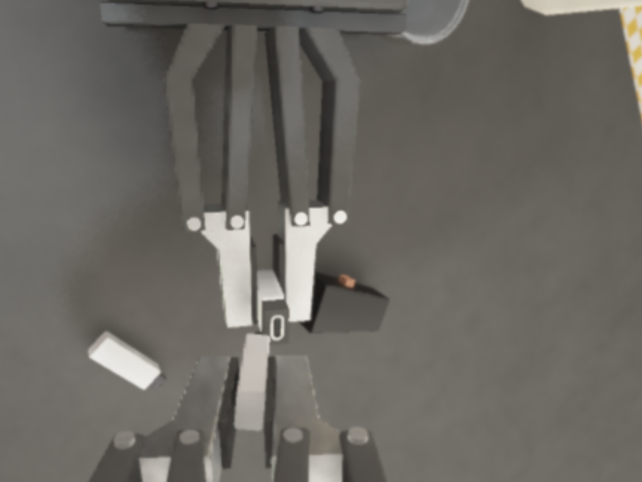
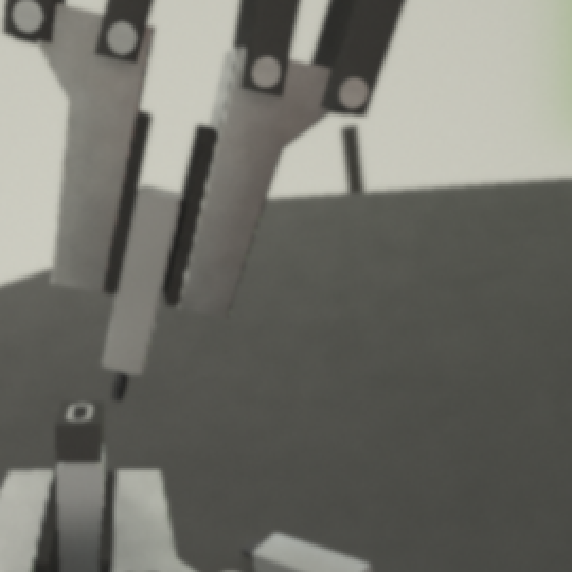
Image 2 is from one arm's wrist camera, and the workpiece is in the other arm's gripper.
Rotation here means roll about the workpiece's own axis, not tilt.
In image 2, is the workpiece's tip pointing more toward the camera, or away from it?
away
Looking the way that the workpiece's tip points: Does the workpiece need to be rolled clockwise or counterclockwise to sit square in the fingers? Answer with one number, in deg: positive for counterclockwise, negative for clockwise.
7
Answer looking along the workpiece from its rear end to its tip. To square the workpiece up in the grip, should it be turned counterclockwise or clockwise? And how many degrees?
7° counterclockwise
